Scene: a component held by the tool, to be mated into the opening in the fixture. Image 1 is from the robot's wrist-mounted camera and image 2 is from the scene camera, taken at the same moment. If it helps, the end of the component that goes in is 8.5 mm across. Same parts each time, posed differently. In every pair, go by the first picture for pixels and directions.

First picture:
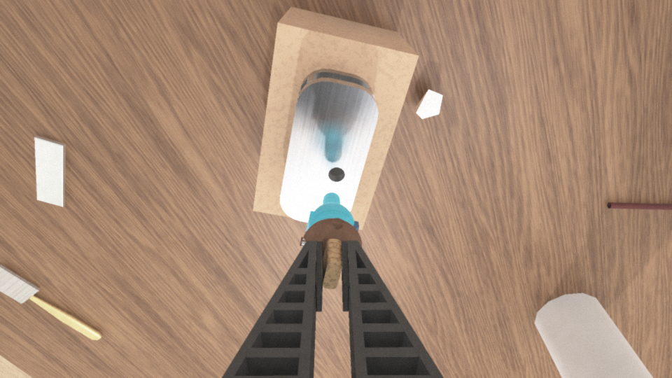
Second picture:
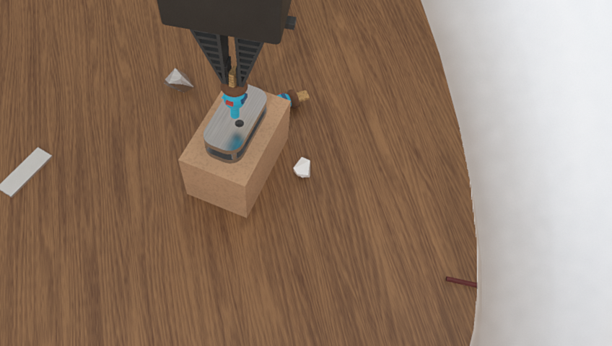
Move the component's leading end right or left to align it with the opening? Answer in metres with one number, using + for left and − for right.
-0.0027
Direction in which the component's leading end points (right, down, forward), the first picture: [-0.01, -0.44, 0.90]

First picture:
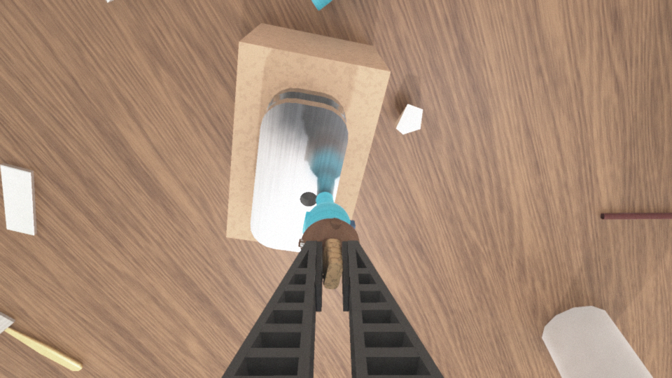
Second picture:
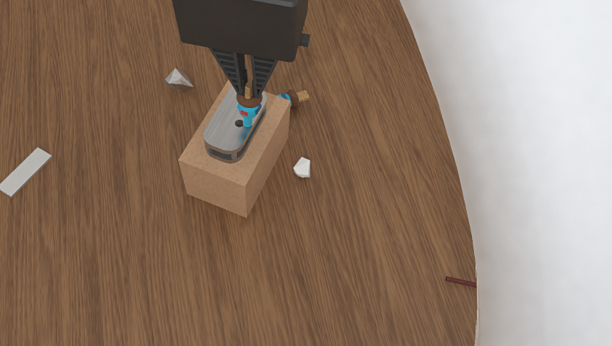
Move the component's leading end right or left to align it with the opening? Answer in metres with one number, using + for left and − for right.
0.0078
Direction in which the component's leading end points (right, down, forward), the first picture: [-0.07, -0.45, 0.89]

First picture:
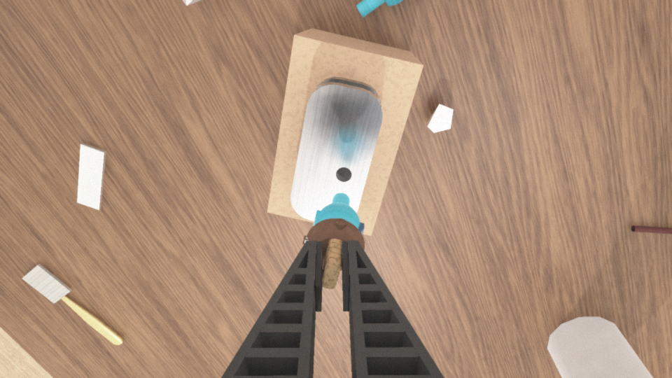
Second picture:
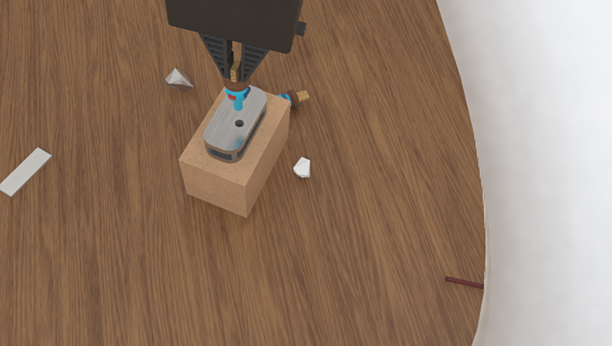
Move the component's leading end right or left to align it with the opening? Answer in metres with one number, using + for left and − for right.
0.0006
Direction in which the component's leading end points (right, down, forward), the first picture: [0.08, -0.44, 0.90]

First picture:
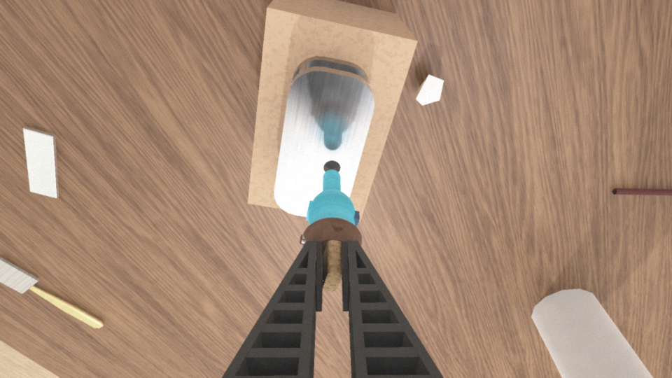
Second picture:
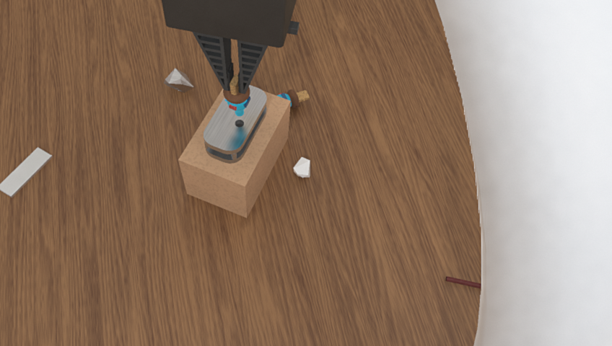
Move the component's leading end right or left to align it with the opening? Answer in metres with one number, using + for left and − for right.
-0.0001
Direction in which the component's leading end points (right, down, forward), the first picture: [-0.01, -0.68, 0.73]

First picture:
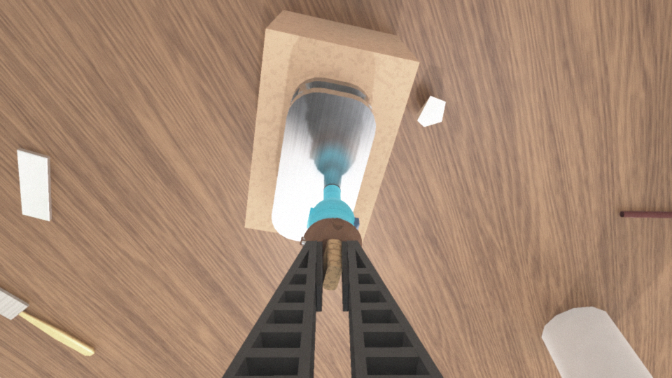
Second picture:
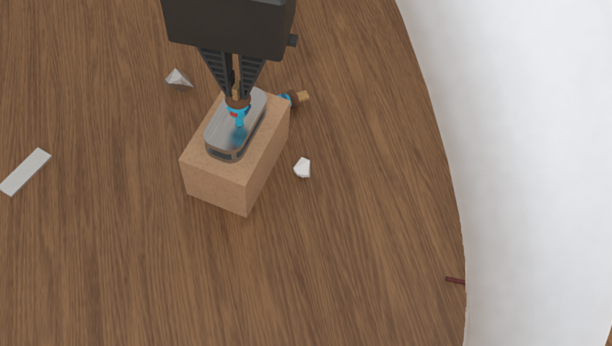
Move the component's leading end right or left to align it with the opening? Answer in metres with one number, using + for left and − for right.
0.0000
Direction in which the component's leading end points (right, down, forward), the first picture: [0.00, -0.53, 0.85]

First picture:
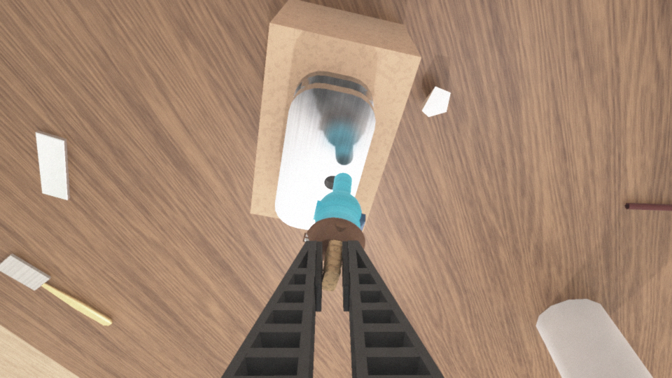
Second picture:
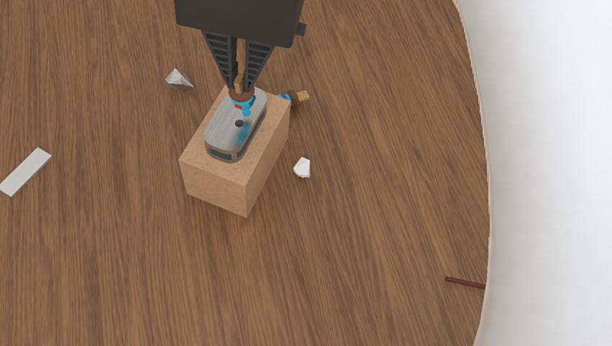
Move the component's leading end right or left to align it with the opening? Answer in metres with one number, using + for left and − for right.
0.0051
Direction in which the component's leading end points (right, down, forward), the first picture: [0.10, -0.65, 0.75]
